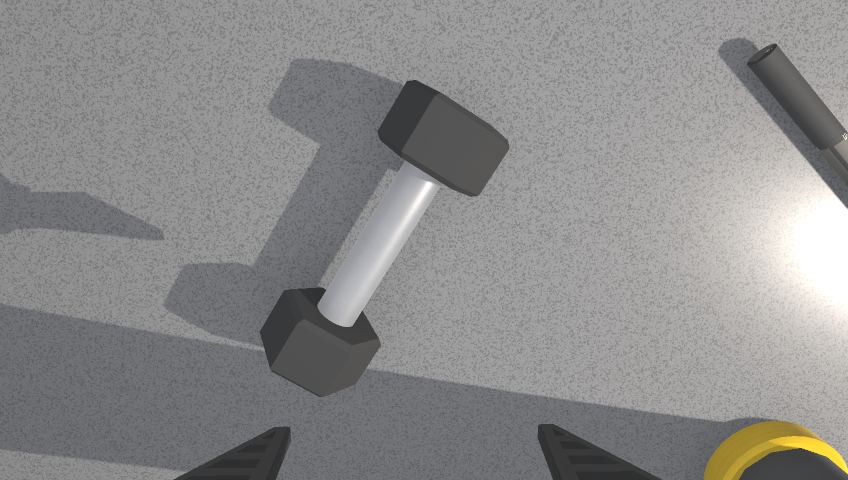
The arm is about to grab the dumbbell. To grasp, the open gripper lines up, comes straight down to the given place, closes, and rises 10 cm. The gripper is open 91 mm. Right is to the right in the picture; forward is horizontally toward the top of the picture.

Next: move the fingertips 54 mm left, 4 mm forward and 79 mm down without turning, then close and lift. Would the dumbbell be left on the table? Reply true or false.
true

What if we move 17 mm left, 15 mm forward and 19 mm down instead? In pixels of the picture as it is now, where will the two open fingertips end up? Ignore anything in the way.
(258, 370) and (487, 368)

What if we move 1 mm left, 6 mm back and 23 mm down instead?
(304, 413) and (522, 410)

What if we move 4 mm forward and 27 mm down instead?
(306, 385) and (523, 383)

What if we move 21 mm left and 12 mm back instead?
(235, 462) and (479, 460)

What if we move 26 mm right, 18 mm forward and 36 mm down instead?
(368, 343) and (579, 341)

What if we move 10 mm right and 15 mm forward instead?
(317, 398) and (568, 395)
